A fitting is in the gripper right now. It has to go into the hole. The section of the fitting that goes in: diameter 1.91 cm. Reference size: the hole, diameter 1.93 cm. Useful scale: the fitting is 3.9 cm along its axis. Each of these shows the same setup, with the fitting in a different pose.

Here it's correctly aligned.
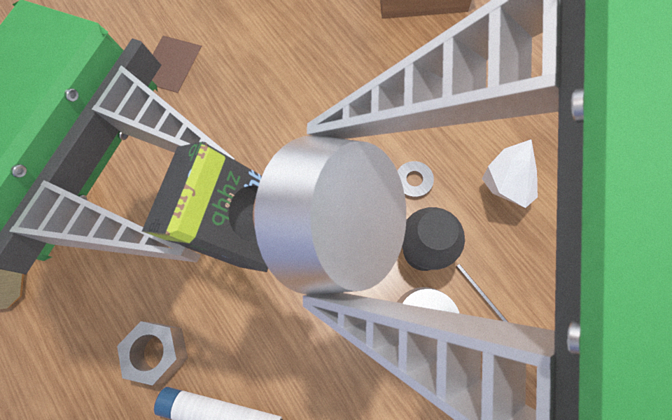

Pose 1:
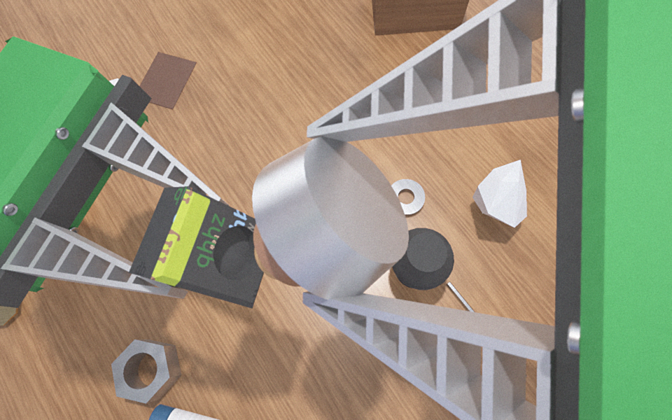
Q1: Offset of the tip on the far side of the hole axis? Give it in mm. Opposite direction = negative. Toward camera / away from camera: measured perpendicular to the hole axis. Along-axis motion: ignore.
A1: 0

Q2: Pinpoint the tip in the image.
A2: (274, 257)

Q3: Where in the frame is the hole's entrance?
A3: (237, 252)

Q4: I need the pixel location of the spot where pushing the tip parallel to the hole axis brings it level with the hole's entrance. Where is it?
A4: (237, 252)

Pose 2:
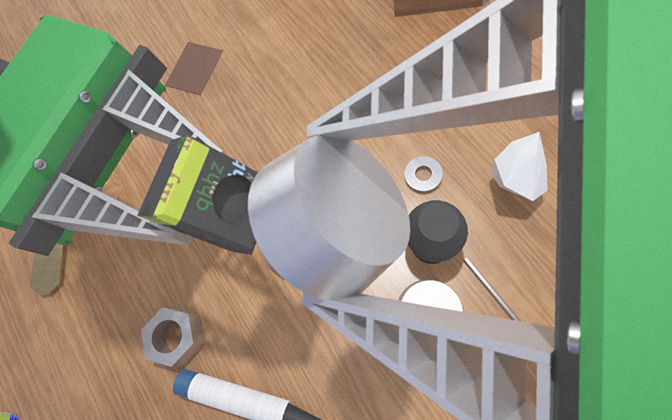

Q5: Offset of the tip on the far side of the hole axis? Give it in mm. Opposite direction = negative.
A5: 2

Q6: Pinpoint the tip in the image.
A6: (281, 253)

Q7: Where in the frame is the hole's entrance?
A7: (236, 200)

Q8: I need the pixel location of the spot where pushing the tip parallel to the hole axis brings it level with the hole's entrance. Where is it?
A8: (237, 247)

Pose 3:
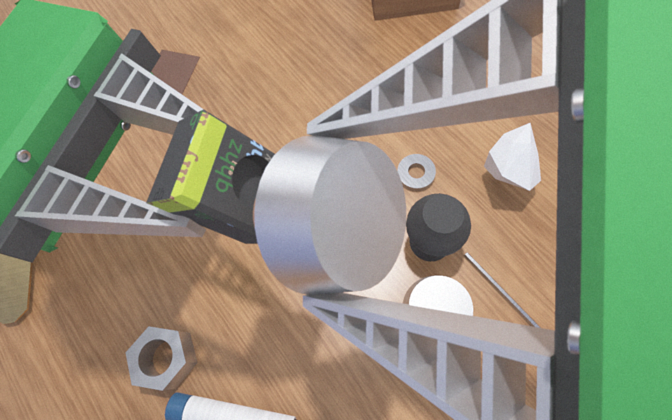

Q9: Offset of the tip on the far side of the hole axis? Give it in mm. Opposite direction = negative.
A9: -2

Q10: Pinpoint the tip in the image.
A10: (272, 213)

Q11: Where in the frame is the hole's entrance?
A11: (256, 182)

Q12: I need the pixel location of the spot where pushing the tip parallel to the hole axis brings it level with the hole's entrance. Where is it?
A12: (255, 215)

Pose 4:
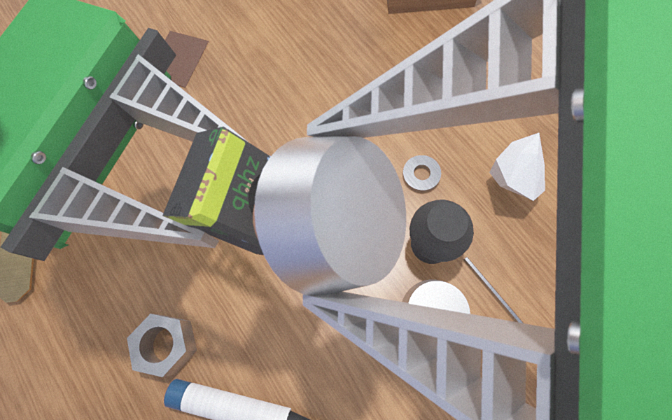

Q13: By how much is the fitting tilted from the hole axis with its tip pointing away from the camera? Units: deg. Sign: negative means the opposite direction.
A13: -0.2

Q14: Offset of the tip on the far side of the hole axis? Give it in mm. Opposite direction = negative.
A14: -5

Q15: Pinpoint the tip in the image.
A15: (272, 221)

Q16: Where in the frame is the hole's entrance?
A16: (271, 198)

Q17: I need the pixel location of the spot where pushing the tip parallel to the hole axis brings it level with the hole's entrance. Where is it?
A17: (258, 220)

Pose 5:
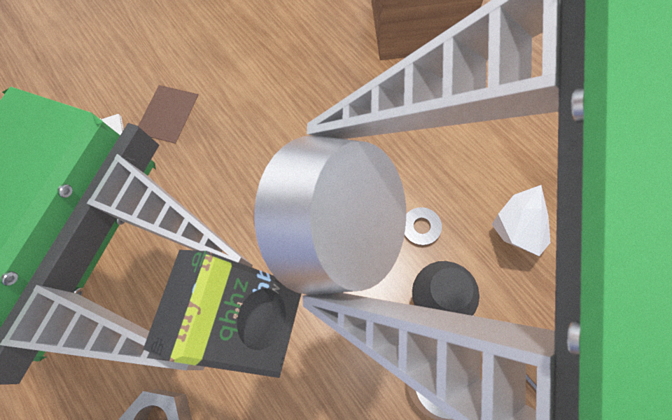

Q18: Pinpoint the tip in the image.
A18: (272, 213)

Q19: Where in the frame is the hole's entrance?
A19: (262, 318)

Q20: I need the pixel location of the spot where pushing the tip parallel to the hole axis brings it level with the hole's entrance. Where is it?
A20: (270, 214)

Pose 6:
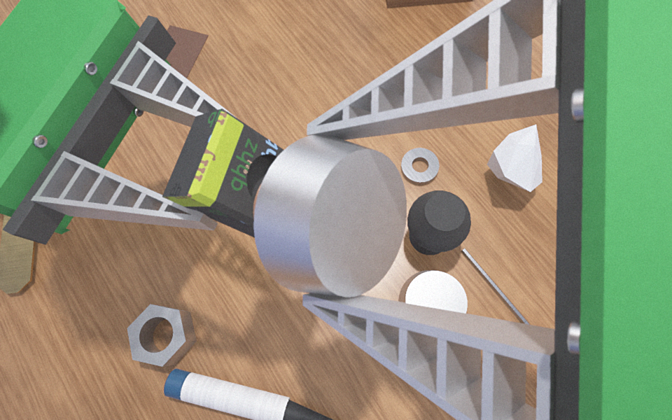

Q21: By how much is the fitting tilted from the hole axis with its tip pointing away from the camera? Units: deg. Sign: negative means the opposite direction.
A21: 0.7

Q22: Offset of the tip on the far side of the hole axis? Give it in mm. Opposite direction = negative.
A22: -7

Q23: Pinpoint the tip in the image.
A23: (273, 204)

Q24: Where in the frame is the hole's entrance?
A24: (269, 181)

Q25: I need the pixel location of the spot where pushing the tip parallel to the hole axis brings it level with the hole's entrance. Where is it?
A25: (255, 204)

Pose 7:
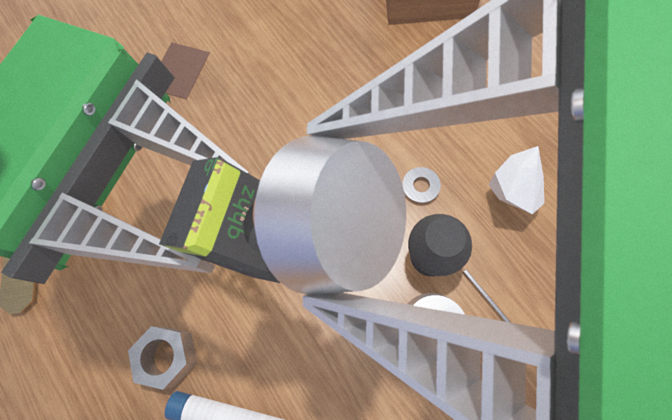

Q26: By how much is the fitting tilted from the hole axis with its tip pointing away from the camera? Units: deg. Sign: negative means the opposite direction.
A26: -0.5

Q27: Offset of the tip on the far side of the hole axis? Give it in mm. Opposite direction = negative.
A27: -5

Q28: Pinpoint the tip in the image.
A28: (272, 213)

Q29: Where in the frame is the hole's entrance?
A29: (266, 226)

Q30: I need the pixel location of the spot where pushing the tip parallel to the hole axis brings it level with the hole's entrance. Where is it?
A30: (254, 213)
